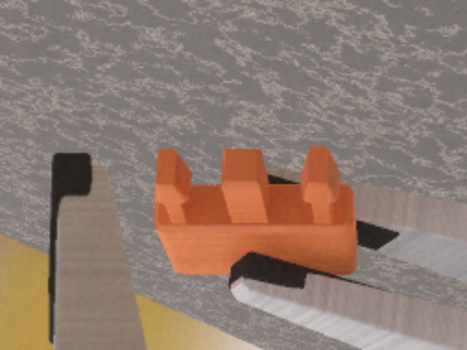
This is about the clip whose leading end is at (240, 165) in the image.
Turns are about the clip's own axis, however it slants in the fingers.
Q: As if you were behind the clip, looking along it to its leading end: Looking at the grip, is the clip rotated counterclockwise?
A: No

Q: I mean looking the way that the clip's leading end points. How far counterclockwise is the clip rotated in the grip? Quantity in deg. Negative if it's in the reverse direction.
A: -5

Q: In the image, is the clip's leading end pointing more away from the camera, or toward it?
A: Toward

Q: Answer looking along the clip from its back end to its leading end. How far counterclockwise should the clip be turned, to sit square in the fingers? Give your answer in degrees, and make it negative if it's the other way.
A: 5
